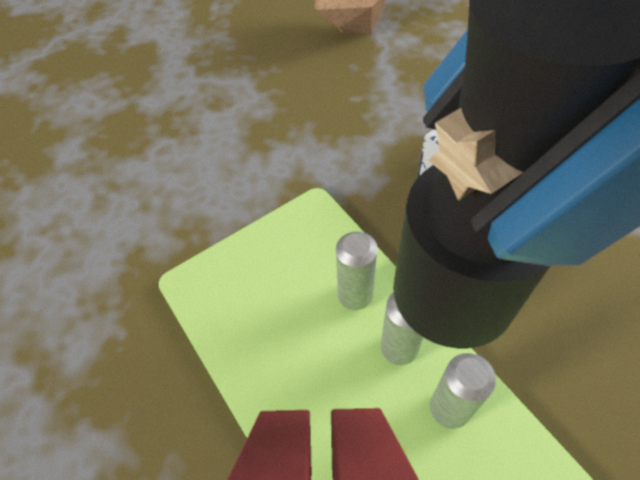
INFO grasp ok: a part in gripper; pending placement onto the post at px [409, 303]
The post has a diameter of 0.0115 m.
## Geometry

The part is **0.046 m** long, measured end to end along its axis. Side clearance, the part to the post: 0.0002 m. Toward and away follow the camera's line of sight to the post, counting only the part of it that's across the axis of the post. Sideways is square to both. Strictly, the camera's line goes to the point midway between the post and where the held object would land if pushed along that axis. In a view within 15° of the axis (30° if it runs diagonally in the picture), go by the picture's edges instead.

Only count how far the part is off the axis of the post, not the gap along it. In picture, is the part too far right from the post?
Yes
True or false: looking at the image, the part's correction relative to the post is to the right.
False
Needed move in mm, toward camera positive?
-20 mm
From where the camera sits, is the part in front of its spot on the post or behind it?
in front
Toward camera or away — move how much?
20 mm away from the camera.
